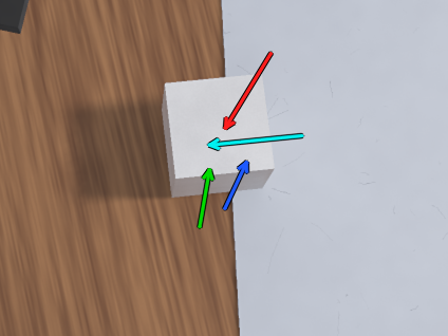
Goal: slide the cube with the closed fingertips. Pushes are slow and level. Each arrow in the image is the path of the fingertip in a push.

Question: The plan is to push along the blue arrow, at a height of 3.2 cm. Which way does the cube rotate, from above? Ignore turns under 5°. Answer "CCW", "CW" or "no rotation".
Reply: CCW
